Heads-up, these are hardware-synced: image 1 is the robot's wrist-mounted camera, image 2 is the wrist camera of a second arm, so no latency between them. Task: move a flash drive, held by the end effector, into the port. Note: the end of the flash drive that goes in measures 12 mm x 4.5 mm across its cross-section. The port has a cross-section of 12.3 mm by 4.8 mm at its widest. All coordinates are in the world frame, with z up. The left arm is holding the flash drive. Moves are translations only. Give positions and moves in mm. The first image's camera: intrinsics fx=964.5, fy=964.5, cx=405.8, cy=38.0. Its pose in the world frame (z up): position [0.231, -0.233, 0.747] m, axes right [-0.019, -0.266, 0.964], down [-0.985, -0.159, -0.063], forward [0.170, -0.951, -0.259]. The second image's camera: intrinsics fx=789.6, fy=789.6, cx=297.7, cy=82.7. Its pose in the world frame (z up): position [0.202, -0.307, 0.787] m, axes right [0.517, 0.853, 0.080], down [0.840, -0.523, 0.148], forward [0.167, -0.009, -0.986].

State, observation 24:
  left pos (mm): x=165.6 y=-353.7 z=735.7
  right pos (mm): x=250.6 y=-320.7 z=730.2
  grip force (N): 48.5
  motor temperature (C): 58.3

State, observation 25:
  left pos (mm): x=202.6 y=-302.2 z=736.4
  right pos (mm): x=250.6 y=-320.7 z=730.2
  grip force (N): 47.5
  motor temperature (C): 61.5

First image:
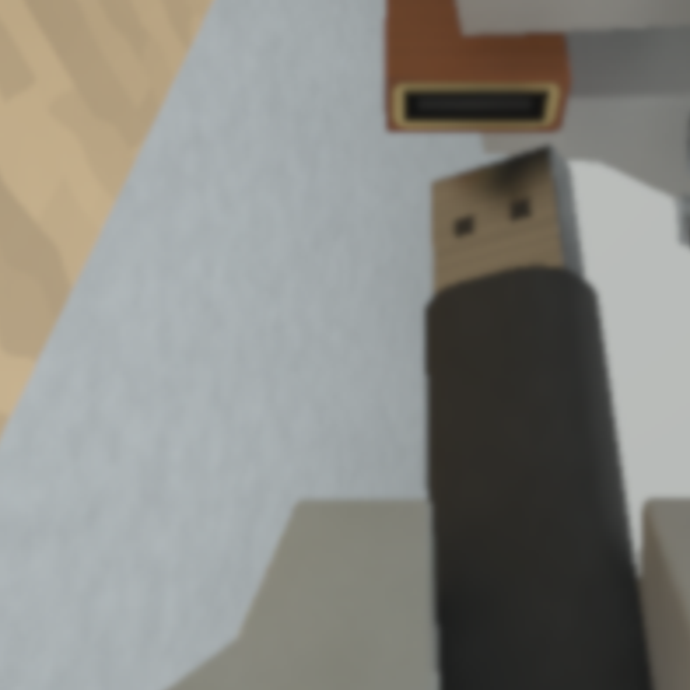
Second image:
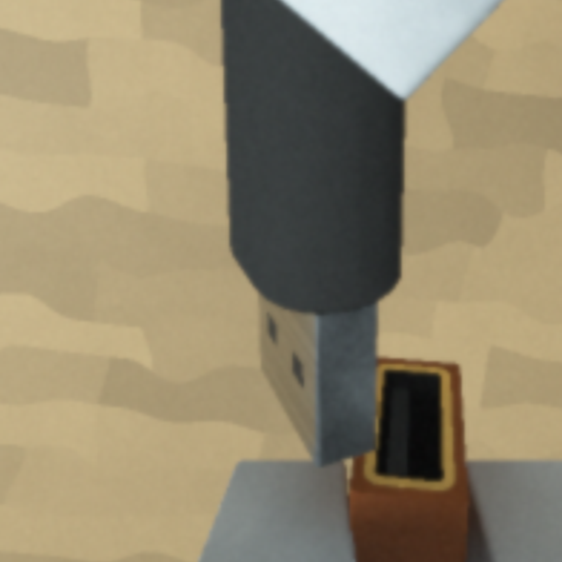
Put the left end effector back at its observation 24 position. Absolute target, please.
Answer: x=165.6 y=-353.7 z=735.7
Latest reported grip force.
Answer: 47.5 N
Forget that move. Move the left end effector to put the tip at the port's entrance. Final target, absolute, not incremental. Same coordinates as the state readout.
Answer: x=208.2 y=-296.7 z=735.5
